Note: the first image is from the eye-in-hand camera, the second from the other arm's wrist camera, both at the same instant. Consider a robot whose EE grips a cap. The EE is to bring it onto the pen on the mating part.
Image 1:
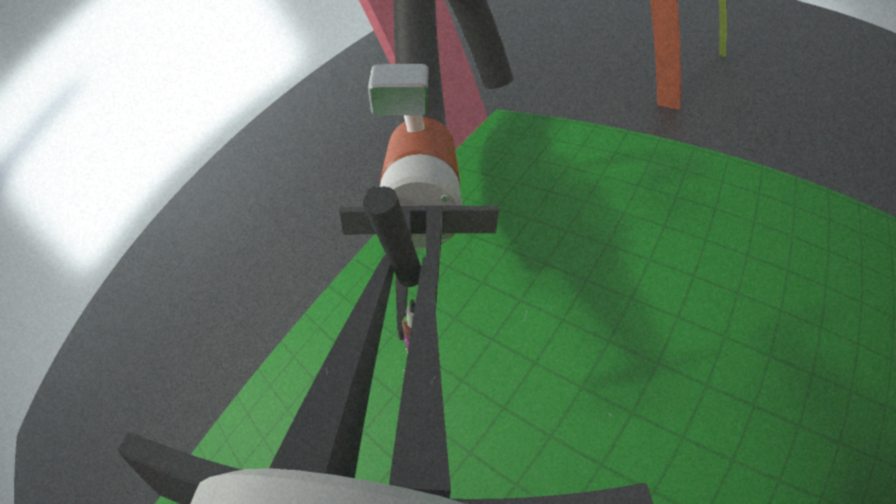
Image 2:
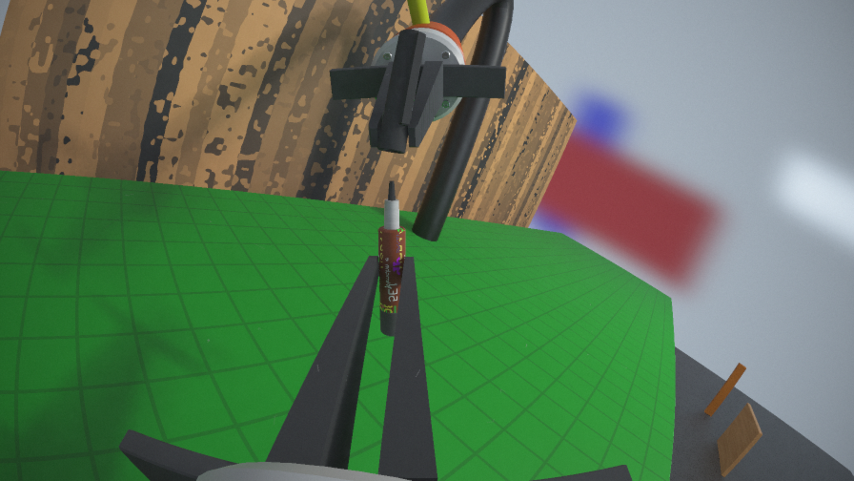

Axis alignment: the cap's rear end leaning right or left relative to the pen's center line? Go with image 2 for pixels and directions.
right

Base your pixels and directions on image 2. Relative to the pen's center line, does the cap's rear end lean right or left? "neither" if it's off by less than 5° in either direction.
right

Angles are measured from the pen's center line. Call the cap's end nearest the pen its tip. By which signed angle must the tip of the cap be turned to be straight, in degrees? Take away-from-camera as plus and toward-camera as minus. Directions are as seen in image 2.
+7°

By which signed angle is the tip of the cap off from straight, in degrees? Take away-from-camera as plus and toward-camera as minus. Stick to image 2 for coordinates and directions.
-7°

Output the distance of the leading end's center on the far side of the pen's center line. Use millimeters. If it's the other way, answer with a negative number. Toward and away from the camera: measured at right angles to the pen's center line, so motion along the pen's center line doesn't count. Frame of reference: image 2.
-4

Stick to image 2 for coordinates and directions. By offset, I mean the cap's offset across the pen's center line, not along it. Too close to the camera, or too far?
Too close.

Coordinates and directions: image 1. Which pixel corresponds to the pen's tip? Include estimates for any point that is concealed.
x=412, y=301

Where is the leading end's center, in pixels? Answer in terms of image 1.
x=410, y=275

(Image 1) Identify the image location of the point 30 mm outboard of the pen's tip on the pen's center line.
x=408, y=253

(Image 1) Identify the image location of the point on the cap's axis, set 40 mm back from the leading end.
x=384, y=211

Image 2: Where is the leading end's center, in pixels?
x=391, y=151

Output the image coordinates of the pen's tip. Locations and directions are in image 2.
x=391, y=181

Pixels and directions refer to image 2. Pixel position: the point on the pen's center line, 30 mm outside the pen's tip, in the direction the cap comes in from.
x=392, y=100

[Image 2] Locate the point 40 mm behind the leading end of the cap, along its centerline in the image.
x=410, y=47

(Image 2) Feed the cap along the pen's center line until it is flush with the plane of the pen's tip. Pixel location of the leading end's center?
x=391, y=182

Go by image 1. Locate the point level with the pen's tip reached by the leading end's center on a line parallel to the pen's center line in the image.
x=412, y=291

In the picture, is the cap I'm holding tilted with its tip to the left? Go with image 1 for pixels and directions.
No

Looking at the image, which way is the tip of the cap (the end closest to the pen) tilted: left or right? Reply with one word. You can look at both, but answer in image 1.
right
